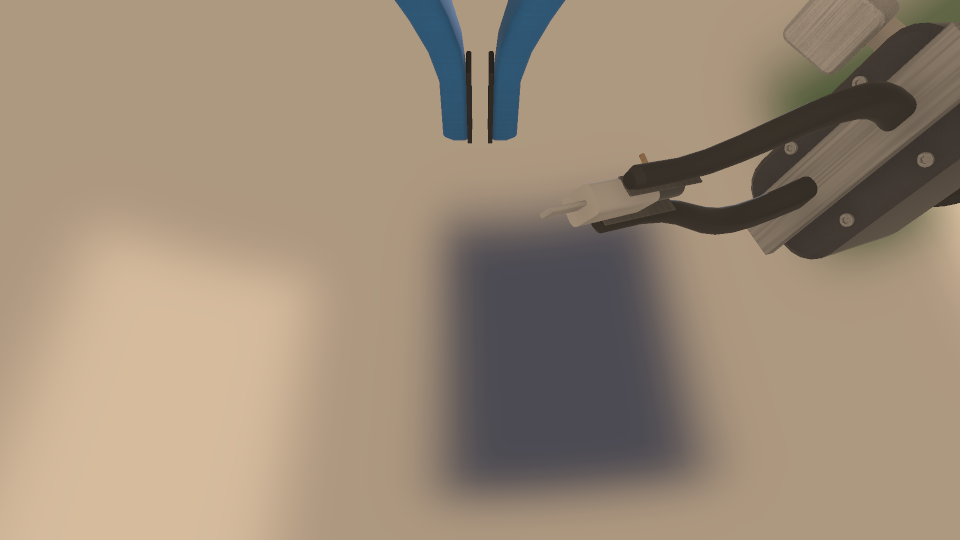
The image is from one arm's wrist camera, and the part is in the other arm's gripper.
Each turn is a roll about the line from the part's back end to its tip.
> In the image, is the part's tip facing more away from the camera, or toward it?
toward
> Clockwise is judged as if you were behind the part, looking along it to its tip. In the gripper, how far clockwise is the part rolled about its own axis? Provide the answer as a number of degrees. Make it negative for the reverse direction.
-14
